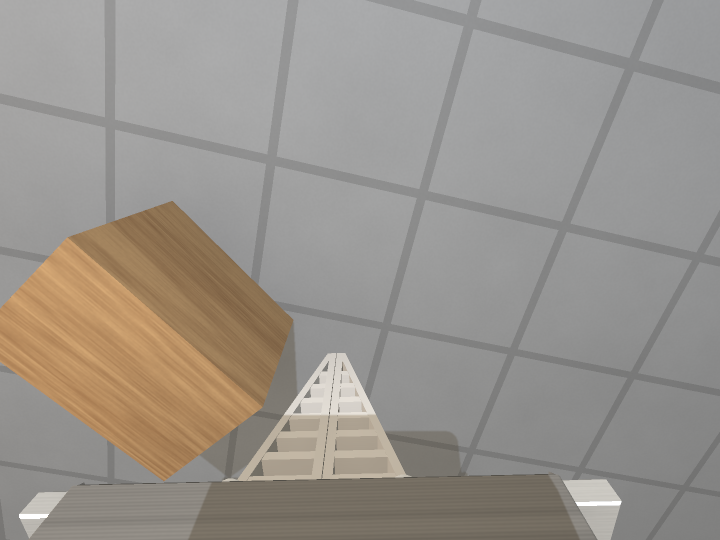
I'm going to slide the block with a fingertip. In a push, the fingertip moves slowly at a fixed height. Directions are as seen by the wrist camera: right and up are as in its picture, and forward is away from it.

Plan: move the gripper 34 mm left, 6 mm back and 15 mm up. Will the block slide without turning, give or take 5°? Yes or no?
Yes
